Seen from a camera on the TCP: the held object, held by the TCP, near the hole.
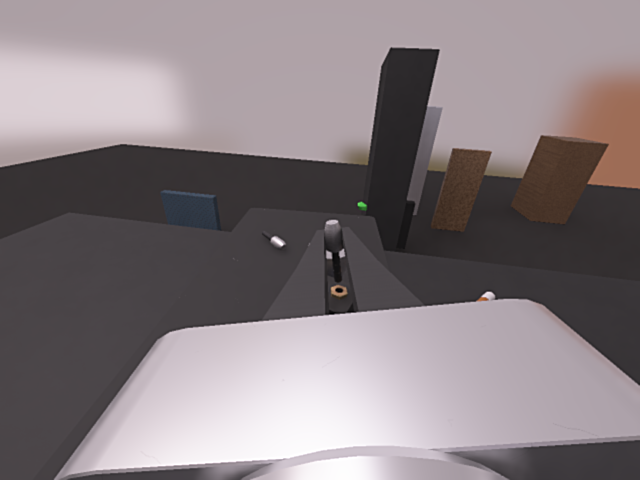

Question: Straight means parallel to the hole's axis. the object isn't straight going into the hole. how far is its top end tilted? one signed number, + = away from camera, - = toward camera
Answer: +3°
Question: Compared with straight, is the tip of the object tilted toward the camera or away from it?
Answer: The tip is tilted 3° toward the camera.
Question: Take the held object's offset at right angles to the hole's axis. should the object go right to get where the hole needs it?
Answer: yes
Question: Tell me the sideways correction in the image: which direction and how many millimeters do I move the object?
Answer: Right, 1.4 mm
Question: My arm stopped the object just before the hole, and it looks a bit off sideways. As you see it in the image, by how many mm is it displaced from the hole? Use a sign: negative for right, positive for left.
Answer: +1.4 mm
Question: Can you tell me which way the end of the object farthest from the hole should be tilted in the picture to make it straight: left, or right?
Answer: Right
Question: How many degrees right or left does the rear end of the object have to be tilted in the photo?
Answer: 10° right.
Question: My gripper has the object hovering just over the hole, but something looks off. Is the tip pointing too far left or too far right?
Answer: Too far right.
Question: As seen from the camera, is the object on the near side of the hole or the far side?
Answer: far
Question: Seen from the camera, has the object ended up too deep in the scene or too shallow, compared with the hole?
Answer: Too deep
